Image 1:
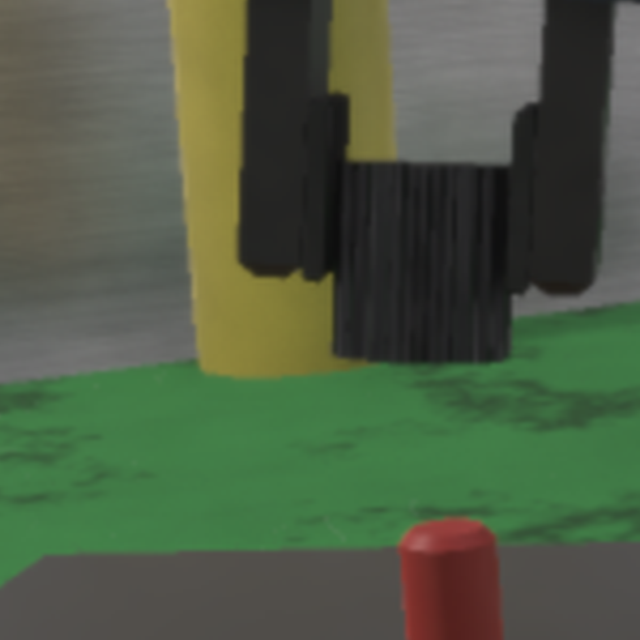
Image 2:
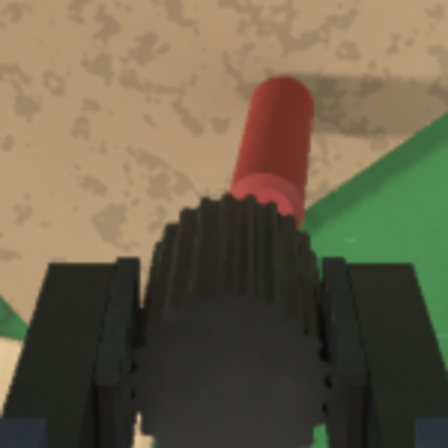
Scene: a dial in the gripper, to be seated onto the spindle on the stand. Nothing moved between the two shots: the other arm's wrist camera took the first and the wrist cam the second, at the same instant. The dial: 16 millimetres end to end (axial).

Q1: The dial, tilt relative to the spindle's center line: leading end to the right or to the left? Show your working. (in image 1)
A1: Leading end at x=421, y=356
10 mm back along its center line: x=424, y=236
If it were straight, that would be at x=412, y=237
The difference has a component of 12.5 px to the right
At about 12.12 px/mm, that's 12.5 / 12.12 = 1.0 mm
Its rear end leans asin(1.0 / 10) = 6° that way, so its leading end points to the left
Answer: Left

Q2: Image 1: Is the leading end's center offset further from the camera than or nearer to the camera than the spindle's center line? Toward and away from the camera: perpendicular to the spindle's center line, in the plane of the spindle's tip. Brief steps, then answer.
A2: Image 1: leading end at x=421, y=356, spindle at x=447, y=527
Image 2: leading end at x=234, y=272, spindle at x=264, y=214
Let g be the gap along the axis, d the offset away from image 1's camera, and s the offset to the right in image 1
s ≈ -1.1 mm
In image 1 it looks 14.2 mm out along the axis: 0.97 g + 0.23 d = 14.2
In image 2 it looks 5.3 mm out along the axis: 0.51 g - 0.83 d - 0.23 s = 5.3
Solving: g = 14.0 mm, d = 2.5 mm
Answer: Further

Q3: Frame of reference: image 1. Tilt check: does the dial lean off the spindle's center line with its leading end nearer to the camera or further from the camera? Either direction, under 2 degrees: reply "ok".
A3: Nearer
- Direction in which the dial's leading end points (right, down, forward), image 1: [-0.03, 1.00, 0.09]
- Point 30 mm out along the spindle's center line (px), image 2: x=228, y=432
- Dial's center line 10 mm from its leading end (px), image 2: x=231, y=338
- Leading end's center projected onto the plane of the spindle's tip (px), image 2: x=250, y=191
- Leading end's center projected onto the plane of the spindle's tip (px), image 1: x=433, y=521

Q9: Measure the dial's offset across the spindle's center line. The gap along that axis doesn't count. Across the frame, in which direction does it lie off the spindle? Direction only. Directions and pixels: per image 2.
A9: left

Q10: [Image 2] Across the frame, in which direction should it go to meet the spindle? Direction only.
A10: right
